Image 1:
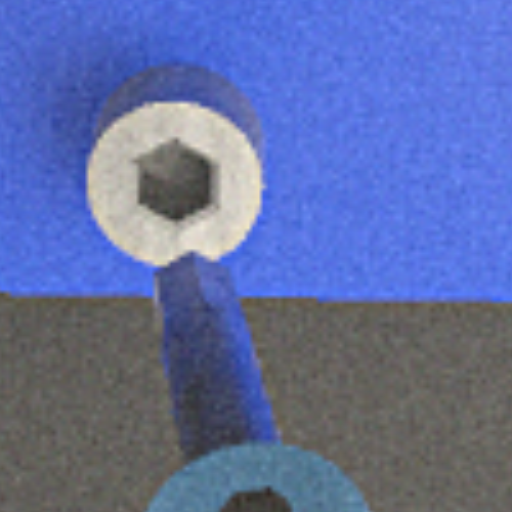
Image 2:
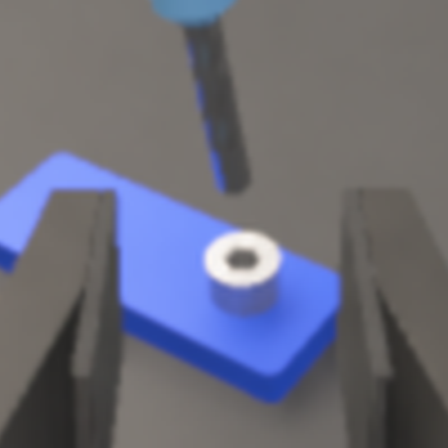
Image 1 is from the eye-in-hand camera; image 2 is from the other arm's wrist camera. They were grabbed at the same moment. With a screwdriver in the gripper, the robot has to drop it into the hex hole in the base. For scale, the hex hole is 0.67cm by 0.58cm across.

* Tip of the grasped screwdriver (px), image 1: (192, 288)
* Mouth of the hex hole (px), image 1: (174, 186)
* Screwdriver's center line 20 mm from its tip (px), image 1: (221, 408)
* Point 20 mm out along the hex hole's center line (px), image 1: (161, 293)
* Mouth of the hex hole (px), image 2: (242, 258)
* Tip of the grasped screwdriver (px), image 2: (235, 186)
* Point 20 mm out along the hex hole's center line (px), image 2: (238, 176)
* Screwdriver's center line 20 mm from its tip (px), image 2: (216, 95)
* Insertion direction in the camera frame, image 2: [0.05, 0.73, 0.68]
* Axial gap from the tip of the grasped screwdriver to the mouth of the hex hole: 15.6 mm
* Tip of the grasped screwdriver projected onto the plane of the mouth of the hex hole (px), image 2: (238, 249)
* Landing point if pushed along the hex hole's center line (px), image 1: (200, 205)
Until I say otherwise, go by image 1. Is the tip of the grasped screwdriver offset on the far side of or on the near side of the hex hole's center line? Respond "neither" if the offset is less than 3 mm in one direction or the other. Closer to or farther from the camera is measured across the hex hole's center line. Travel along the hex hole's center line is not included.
neither
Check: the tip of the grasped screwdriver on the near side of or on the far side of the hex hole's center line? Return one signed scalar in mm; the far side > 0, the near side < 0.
1.3
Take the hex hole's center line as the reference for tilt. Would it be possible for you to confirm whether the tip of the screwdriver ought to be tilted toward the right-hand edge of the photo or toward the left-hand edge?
It ought to be tilted toward the right-hand edge.
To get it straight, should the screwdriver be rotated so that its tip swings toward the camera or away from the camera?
Toward the camera
